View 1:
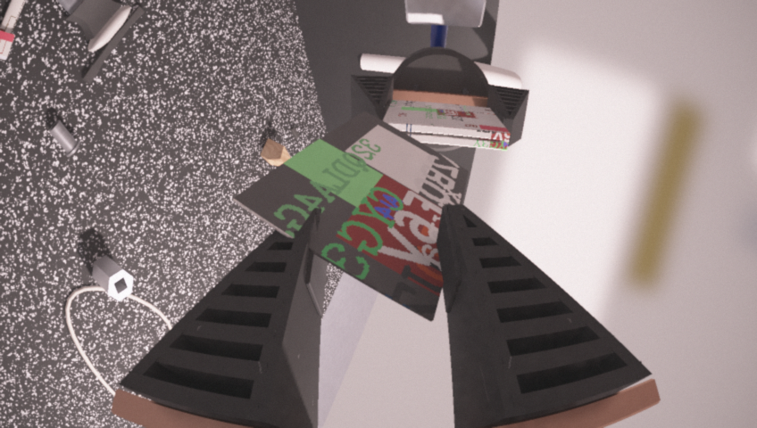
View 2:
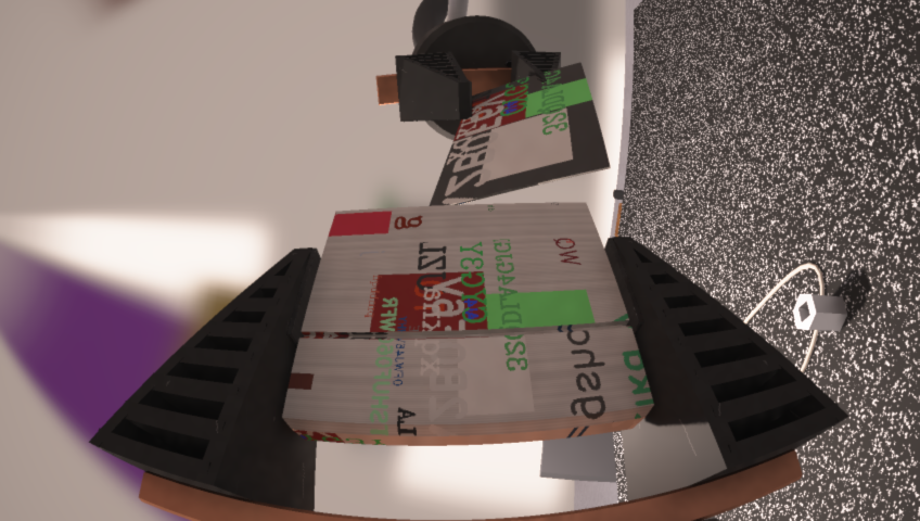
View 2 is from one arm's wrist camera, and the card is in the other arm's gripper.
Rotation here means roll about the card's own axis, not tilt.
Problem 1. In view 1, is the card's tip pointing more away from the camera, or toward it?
away
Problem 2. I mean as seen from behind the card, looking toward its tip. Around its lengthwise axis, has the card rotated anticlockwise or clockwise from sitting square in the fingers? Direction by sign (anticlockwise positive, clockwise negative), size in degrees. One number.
-26
